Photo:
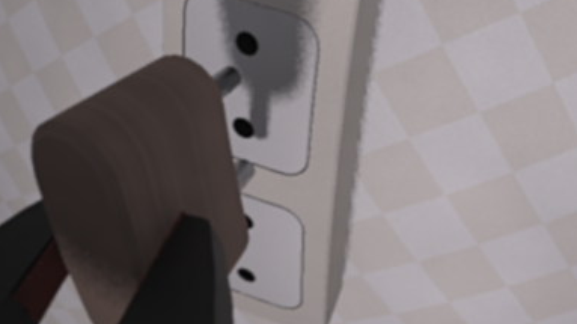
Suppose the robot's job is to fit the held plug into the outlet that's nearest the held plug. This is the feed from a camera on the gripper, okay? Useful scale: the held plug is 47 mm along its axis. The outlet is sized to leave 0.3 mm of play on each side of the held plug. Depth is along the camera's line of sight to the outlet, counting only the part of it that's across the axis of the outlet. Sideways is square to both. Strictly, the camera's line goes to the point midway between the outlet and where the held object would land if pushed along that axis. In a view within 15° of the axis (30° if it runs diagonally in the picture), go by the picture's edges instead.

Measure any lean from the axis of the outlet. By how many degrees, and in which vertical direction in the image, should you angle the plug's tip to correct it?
3° up

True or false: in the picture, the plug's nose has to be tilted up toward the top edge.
True

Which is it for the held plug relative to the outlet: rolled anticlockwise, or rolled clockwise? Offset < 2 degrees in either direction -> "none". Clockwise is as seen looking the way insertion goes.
Anticlockwise

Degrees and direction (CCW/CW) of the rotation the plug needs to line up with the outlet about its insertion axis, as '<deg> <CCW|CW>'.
13 CW

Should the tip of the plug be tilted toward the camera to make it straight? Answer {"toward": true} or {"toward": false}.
{"toward": true}

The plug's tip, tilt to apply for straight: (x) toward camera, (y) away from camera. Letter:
x

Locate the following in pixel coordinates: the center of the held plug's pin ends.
[238, 123]

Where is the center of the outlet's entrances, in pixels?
[244, 87]

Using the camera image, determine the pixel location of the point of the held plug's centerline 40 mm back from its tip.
[121, 237]

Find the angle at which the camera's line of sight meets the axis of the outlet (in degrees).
38 degrees

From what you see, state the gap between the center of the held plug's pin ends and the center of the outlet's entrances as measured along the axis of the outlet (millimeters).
4.9 mm

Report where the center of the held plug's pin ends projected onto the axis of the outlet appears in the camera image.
[233, 98]

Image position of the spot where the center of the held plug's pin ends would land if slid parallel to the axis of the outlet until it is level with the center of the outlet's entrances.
[249, 111]

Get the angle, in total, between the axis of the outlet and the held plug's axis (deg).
6 degrees
